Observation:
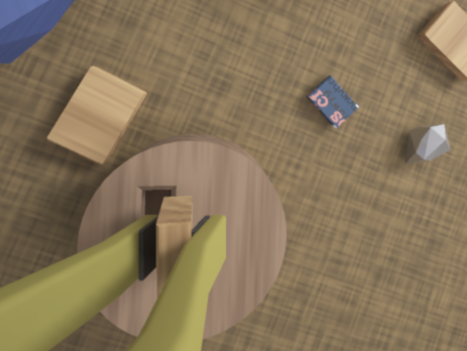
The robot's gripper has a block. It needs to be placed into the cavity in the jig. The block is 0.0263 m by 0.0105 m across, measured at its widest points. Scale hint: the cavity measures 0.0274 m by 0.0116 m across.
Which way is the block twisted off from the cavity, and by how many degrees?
Counterclockwise, 2°
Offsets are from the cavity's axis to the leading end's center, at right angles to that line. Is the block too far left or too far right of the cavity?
right
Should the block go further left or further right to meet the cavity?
left
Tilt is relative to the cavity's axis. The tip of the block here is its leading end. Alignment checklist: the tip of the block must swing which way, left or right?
right
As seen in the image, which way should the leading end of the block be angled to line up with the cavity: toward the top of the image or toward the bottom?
bottom
